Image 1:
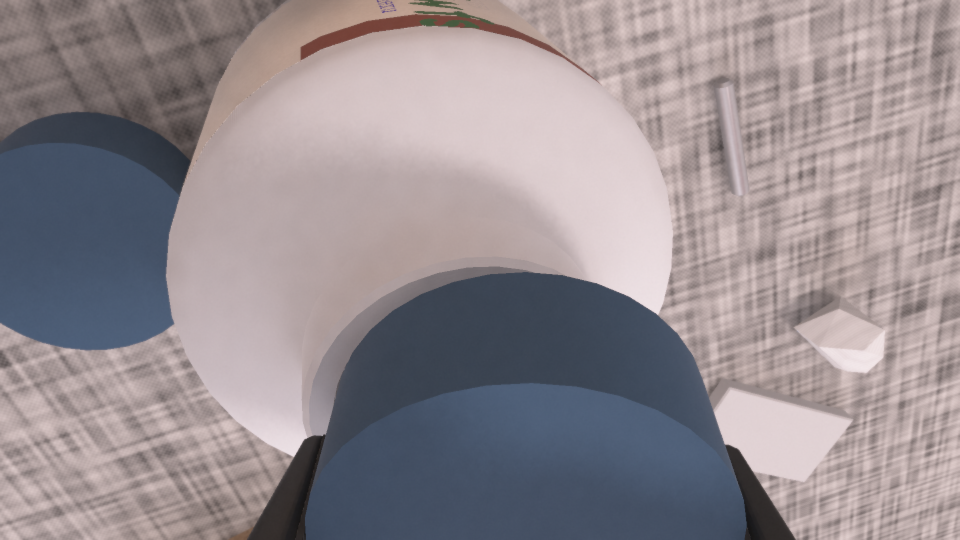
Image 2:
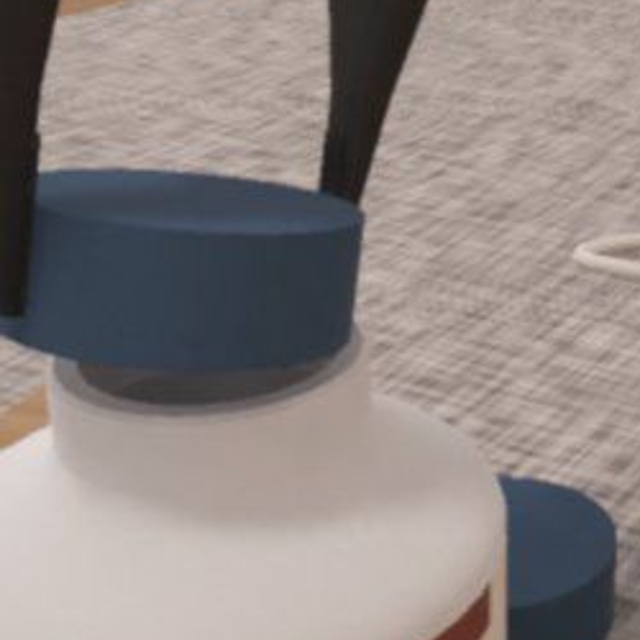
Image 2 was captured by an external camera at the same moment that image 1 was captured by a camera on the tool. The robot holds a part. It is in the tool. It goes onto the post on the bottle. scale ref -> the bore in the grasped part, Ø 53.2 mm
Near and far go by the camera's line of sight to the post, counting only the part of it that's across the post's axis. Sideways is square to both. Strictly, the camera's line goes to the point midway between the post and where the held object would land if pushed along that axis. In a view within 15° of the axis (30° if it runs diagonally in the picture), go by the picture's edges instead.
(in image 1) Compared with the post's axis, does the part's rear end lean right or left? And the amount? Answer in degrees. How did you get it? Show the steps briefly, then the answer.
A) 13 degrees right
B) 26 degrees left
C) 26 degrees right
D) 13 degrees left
Leading end at (519,423)
20 mm back along its center line: (523,533)
If it were straight, that would be at (557,525)
The difference has a component of 34.7 px left
At about 7.61 px/mm, that's 34.7 / 7.61 = 4.6 mm
Its rear end leans asin(4.6 / 20) = 13° that way, so its leading end points right
Final answer: D
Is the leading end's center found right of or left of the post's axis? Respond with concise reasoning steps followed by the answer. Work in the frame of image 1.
Leading end at (519,423), post at (470,403)
Gap along the axis ≈ 6.5 mm
Pushed straight on, it lands at (509,396)
Its miss has a component of 40.0 px right
Scale that way ≈ 6.22 px/mm
Offset = 40.0 / 6.22 = 6.4 mm
Final answer: Right
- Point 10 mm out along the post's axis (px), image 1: (482,446)
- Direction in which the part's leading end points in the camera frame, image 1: [0.02, -0.55, 0.84]
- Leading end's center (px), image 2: (178,325)
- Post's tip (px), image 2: (213,347)
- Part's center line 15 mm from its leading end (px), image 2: (187,239)
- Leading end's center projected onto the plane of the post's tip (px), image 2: (181,360)
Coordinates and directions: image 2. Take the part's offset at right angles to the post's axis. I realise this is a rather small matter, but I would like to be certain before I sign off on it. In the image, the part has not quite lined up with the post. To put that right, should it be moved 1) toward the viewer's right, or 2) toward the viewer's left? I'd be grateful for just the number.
1
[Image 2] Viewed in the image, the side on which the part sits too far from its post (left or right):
Left
